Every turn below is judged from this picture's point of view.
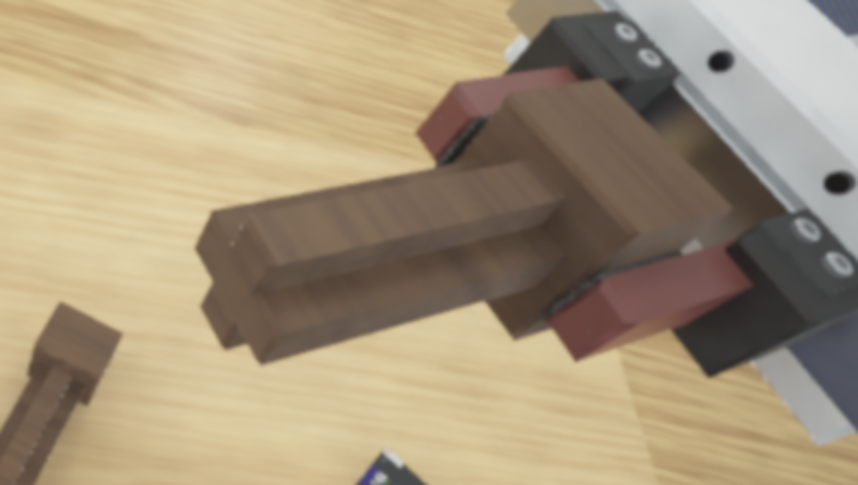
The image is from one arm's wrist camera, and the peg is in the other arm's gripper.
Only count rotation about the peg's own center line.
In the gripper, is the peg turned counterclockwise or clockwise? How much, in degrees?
Counterclockwise, 4°
